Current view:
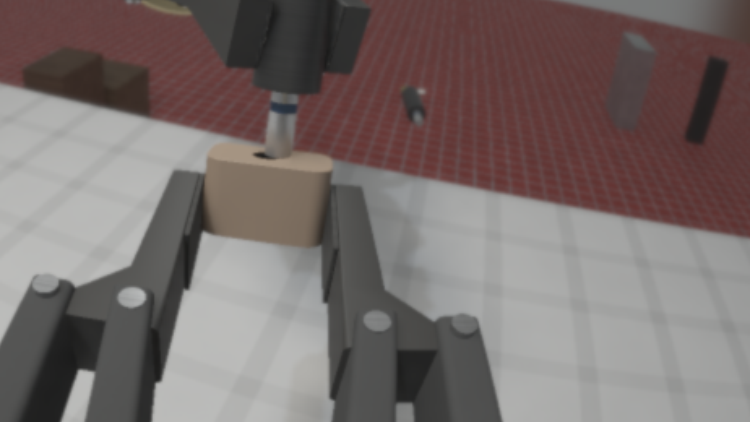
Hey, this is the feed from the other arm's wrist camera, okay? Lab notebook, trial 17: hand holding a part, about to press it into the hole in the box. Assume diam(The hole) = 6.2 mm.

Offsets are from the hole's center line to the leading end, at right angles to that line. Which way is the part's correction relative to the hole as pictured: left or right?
Left
